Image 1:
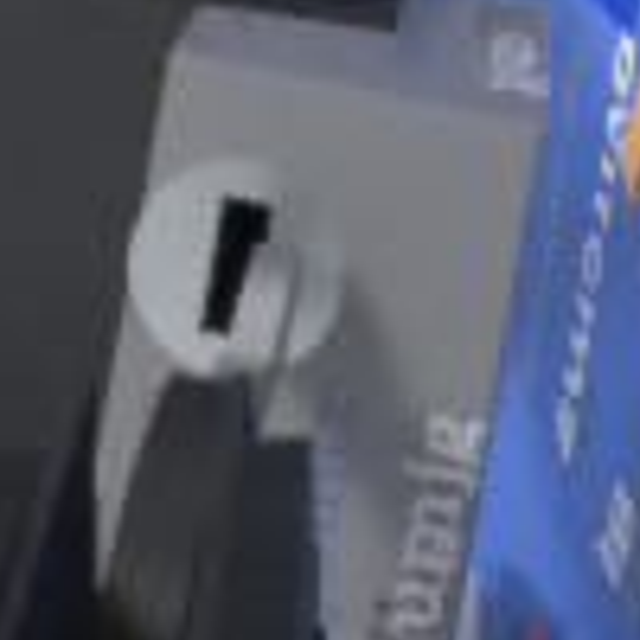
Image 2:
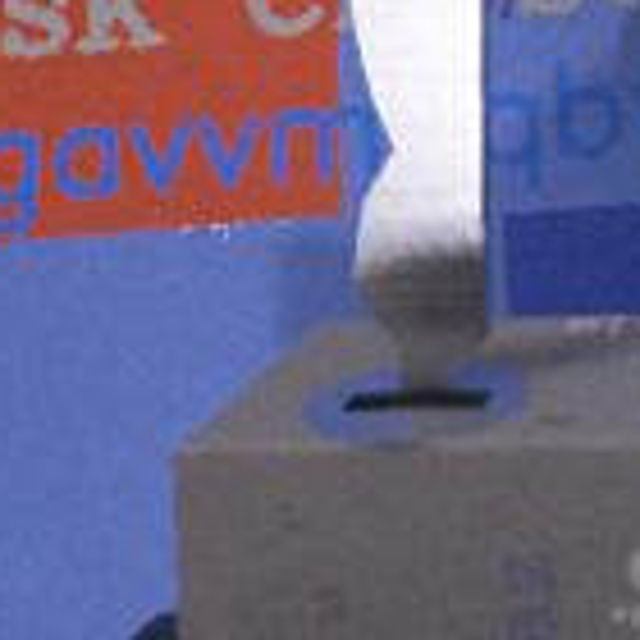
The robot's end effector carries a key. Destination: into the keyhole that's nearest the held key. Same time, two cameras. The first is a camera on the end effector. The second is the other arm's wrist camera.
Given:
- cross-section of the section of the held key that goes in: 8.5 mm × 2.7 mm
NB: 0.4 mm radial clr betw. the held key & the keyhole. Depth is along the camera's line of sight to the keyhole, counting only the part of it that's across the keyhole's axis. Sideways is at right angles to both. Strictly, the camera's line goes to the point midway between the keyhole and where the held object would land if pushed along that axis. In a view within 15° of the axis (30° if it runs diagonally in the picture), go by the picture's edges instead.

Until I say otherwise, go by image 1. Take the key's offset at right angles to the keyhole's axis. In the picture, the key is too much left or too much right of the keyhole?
Too much right
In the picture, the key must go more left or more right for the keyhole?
More left
